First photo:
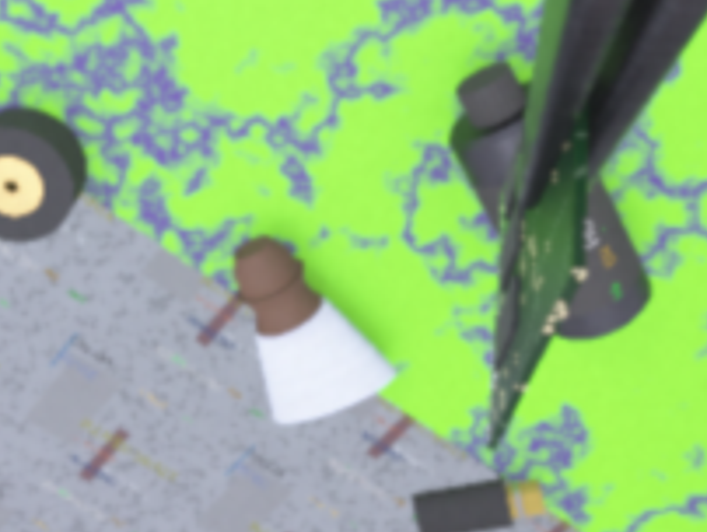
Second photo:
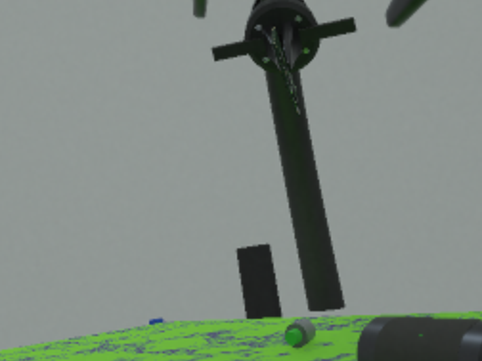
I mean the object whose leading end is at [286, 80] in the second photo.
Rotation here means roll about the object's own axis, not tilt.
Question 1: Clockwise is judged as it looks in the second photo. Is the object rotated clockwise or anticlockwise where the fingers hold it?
Anticlockwise
